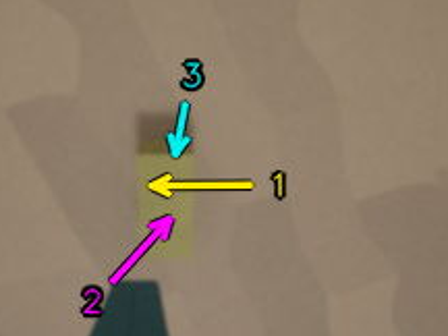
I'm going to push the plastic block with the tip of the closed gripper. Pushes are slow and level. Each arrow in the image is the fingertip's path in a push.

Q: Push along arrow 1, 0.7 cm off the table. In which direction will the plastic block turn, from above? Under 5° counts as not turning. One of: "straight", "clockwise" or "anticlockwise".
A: anticlockwise
